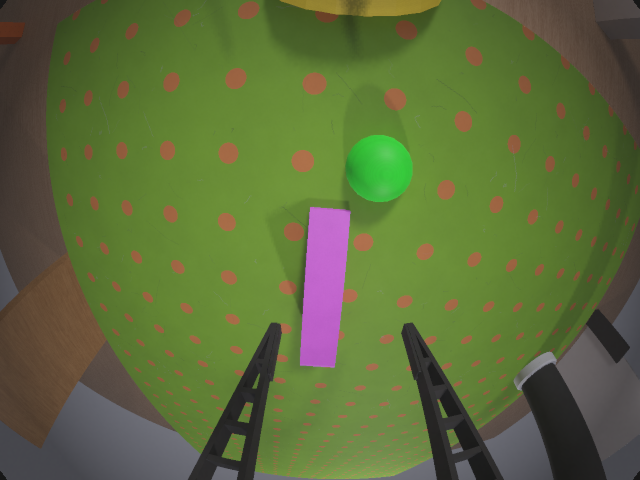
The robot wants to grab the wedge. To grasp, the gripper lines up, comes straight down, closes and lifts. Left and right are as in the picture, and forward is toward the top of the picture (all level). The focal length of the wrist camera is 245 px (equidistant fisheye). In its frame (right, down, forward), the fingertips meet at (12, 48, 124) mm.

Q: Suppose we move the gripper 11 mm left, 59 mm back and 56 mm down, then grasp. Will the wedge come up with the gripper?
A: Yes.
